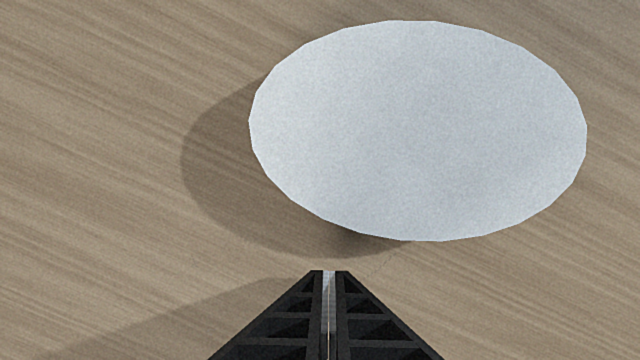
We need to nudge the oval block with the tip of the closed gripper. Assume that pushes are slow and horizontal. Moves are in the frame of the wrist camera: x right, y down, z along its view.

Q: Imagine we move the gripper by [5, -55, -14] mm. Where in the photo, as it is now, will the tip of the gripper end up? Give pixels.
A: [347, 102]

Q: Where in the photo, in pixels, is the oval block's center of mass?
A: [408, 131]

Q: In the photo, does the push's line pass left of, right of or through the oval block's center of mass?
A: Left of it

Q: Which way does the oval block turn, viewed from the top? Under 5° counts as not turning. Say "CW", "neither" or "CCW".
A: CW

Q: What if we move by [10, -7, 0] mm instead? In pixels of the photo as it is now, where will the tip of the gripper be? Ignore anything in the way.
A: [362, 262]

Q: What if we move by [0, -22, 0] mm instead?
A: [329, 214]

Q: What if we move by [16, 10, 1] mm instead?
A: [378, 318]
